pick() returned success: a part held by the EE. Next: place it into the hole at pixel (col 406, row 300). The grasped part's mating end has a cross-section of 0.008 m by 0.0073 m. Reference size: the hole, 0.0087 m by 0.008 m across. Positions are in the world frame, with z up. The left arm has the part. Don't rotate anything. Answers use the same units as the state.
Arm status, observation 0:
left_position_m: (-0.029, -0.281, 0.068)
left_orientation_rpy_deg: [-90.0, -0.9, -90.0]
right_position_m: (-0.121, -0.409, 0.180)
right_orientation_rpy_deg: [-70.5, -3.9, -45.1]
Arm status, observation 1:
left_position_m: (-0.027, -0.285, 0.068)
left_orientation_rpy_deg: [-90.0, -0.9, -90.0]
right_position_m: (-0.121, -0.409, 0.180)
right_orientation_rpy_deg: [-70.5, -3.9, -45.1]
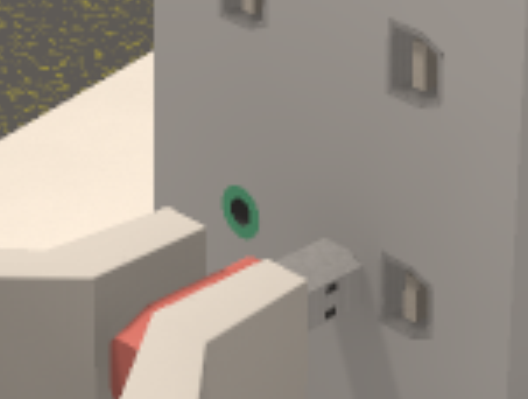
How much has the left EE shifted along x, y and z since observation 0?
(0.002, -0.004, 0.000)
